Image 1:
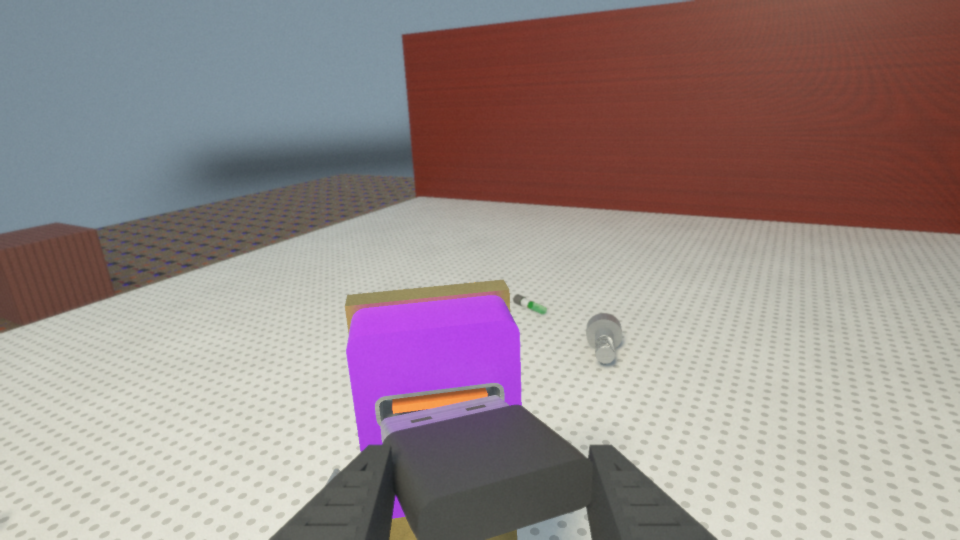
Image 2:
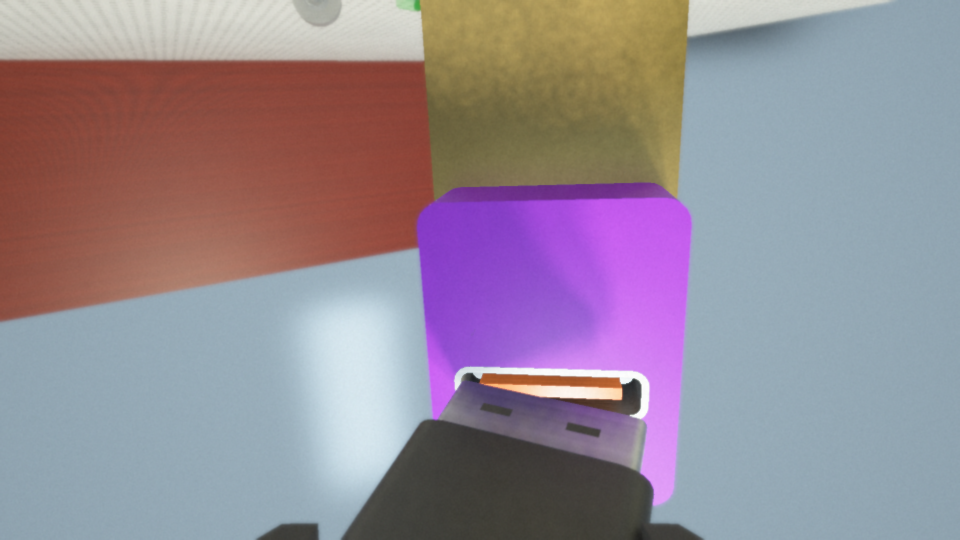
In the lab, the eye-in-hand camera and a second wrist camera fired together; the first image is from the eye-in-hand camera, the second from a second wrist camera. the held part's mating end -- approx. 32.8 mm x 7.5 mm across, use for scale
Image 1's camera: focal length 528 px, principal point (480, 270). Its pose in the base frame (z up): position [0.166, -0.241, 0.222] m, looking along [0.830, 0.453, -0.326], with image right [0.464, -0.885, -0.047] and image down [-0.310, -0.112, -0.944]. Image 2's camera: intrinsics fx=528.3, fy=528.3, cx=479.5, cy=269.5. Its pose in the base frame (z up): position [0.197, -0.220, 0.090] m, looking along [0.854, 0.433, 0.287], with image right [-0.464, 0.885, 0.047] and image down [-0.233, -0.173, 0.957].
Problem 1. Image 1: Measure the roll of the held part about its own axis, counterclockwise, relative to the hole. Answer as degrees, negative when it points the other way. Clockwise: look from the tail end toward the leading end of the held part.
-2
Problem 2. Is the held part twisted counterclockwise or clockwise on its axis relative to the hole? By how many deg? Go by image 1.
Clockwise, 2°
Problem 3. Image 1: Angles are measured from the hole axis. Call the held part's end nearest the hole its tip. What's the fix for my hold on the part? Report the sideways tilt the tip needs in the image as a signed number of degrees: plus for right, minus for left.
14°
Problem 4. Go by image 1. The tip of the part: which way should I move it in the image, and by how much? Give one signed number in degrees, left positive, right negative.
-14°
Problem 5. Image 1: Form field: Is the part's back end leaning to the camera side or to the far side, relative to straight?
The back end leans 10° to the camera side.
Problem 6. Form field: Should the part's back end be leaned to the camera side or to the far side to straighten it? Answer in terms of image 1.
The back end should be leaned 10° to the far side.
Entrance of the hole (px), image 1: (441, 405)
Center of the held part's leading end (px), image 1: (443, 419)
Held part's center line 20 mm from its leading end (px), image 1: (470, 452)
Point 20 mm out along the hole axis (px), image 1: (448, 452)
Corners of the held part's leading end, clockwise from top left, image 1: (379, 419), (499, 393), (501, 419), (382, 447)
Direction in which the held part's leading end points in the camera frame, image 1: [-0.37, -0.11, 0.92]
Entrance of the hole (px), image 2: (549, 393)
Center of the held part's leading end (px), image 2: (547, 413)
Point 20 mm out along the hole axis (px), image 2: (544, 462)
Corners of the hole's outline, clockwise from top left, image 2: (460, 371), (642, 377), (640, 416), (462, 408)
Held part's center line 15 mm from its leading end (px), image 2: (520, 480)
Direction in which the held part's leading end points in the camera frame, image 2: [0.37, -0.45, 0.81]
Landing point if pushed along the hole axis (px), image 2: (549, 393)
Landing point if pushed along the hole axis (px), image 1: (441, 405)
